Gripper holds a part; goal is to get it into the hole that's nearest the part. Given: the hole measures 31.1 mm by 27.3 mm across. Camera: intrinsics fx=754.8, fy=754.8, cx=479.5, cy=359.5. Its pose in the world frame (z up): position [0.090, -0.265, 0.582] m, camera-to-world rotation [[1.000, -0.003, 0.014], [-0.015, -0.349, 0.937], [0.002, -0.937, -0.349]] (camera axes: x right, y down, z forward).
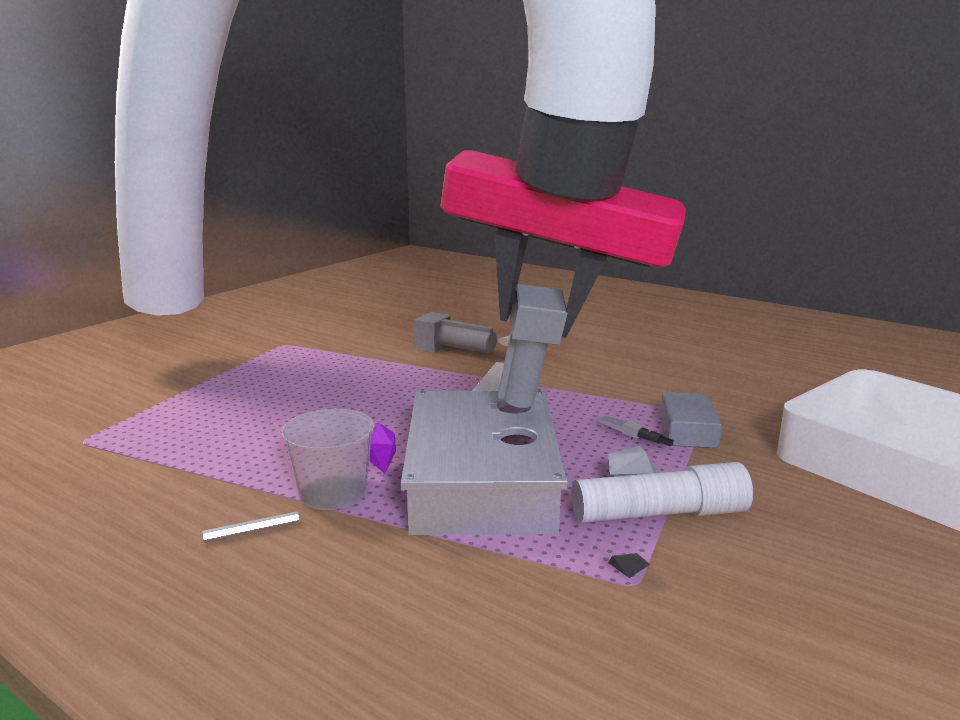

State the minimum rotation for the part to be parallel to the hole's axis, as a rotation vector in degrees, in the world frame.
[-12, -9, 0]
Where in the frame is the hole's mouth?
[513, 405]
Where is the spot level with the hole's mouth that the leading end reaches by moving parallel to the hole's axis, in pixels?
[518, 412]
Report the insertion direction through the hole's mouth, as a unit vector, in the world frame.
[0.00, 0.00, -1.00]
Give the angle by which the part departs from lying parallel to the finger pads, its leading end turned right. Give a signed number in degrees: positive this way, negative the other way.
0.0
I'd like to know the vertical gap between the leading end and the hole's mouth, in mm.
11
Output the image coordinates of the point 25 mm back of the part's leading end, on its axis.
[524, 371]
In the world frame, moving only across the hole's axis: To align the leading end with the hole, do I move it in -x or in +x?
-x
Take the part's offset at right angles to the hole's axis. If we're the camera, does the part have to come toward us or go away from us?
away from us
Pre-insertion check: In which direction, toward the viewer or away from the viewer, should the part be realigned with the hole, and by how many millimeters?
Away from the viewer, 13 mm
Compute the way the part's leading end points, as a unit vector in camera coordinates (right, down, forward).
[-0.15, 0.83, 0.53]
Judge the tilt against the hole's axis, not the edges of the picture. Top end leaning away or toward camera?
toward
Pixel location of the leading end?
[518, 399]
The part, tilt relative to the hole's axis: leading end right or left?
left
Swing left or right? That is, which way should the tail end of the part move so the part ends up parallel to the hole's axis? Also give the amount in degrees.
9.3° left
